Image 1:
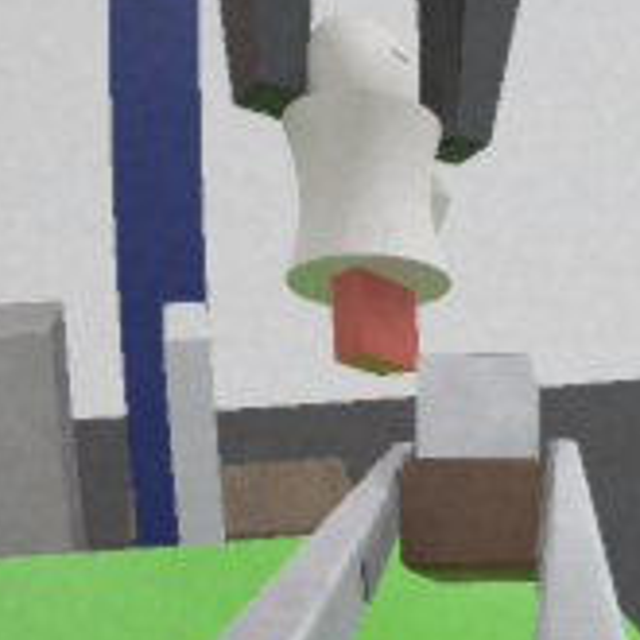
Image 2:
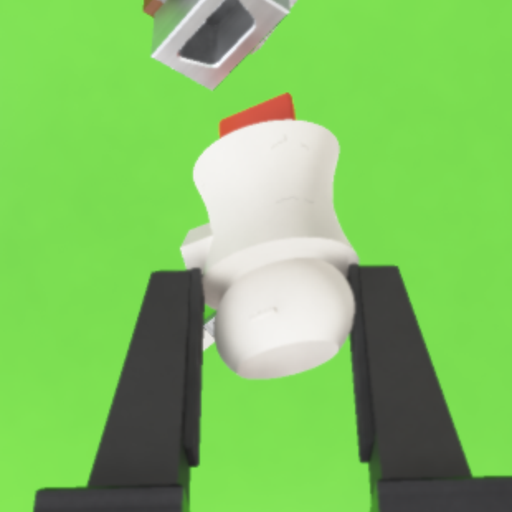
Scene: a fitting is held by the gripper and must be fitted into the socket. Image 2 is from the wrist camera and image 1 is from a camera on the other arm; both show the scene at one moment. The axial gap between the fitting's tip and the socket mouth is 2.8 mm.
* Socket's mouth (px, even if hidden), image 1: (482,372)
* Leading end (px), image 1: (375,365)
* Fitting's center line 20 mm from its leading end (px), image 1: (366,215)
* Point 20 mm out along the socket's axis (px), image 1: (483,211)
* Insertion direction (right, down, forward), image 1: [0.02, 0.96, -0.27]
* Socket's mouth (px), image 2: (218,36)
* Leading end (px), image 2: (260,115)
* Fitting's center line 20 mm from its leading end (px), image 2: (270,210)
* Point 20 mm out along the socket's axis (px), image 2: (217,124)
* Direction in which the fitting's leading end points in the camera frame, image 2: [-0.09, -0.80, 0.60]
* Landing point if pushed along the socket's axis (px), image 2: (260,104)
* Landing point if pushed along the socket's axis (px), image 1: (374,387)

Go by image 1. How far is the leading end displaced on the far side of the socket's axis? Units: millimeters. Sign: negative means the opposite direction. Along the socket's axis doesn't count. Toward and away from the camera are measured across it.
9

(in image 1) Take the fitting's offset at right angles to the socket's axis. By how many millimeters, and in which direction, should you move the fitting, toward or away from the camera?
9 mm toward the camera

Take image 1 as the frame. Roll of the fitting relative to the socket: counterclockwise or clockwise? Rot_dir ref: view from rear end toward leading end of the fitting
Clockwise

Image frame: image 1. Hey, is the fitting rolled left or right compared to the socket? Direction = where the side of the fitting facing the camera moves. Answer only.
Left

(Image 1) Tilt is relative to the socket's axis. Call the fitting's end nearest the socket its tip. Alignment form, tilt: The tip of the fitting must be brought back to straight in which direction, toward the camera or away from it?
The tip must be brought back 2° away from the camera.

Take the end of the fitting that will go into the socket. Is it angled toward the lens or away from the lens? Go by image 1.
Toward the lens

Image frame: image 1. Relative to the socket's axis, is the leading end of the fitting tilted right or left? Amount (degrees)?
Right, 5 deg

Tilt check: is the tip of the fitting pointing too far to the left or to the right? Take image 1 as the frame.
right
